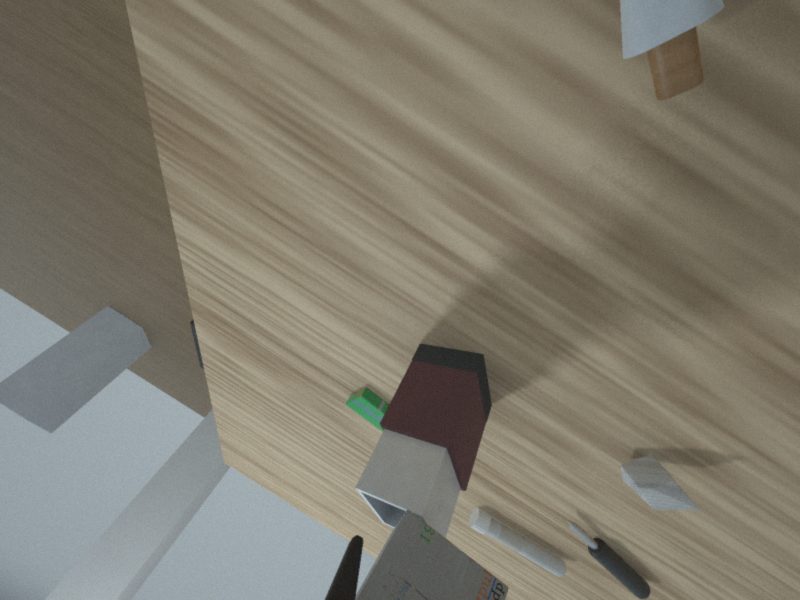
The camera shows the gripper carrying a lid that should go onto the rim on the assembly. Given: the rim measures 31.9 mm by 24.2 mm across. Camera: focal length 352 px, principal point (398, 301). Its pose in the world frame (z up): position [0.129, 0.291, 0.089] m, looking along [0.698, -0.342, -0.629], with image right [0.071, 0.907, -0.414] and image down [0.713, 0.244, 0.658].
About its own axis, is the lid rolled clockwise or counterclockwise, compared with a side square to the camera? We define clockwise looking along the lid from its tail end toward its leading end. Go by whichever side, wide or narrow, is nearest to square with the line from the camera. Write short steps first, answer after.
Across its leading end, its midline runs from (398, 522) to (485, 590)
Square to the camera, that would run from (398, 523) to (487, 590)
So it's rolled about 8° clockwise
Final answer: Clockwise

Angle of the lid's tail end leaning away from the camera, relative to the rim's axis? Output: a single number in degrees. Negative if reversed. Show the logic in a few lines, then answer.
If it were straight, the lid would be seen about 81° from end-on
It's seen about 78° from end-on
Its tail end leans 81 - 78 = 3° toward the camera, so its leading end points away from the camera
Final answer: -3

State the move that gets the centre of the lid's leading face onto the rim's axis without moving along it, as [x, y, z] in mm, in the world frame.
[8.2, -16.0, 0.0]

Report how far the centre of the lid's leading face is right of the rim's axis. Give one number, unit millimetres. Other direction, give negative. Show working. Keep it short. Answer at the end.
Leading end at (440, 555), rim at (399, 520)
Gap along the axis ≈ 5.1 mm
Pushed straight on, it lands at (445, 536)
Its miss has a component of 49.1 px right
Scale that way ≈ 3.26 px/mm
Offset = 49.1 / 3.26 = 15.1 mm
Final answer: +15.1

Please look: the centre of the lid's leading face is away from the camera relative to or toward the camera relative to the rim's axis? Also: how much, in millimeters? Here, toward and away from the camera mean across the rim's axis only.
Toward, 9.9 mm

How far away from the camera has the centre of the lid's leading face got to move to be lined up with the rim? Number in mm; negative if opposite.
+9.9

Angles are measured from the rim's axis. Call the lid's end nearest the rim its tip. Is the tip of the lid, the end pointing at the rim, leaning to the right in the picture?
Yes

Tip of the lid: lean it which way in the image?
Left

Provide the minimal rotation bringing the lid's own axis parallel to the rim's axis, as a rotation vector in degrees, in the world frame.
[-8, 3, 0]

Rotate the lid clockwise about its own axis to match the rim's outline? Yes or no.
No

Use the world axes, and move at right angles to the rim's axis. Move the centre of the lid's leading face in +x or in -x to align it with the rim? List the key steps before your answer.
Move right ≈ -15.1 mm, along [0.11, 0.99, 0.00]
Move away from the camera ≈ 9.9 mm, along [0.99, -0.11, 0.00]
x: -15.1 × 0.11 + 9.9 × 0.99 = 8.1 mm
Final answer: +x

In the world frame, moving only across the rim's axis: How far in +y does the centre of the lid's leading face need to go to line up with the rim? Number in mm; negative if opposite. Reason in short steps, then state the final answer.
Move right ≈ -15.1 mm, along [0.11, 0.99, 0.00]
Move away from the camera ≈ 9.9 mm, along [0.99, -0.11, 0.00]
y: -15.1 × 0.99 + 9.9 × -0.11 = -16.0 mm
Final answer: -16.0
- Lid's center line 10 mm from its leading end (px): (423, 591)
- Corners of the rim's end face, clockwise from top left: (355, 487), (422, 516), (441, 550), (382, 523)
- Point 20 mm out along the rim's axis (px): (372, 589)
